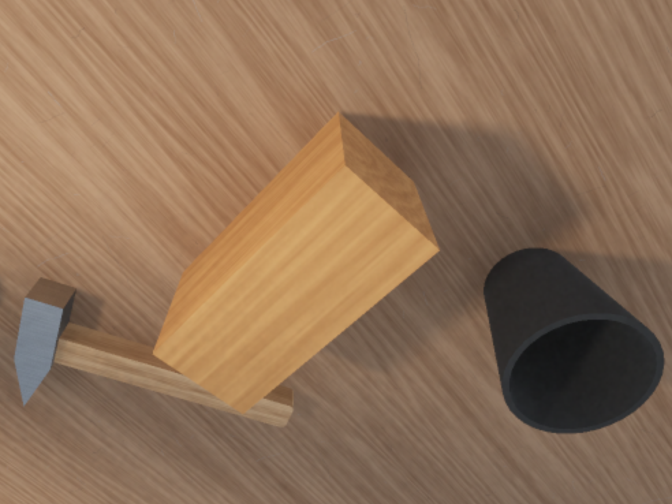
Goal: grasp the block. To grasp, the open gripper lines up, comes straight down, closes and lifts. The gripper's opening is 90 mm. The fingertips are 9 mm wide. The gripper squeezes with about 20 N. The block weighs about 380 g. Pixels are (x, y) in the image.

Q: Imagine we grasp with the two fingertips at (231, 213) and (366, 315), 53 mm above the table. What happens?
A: It's held firmly, and lifts cleanly.
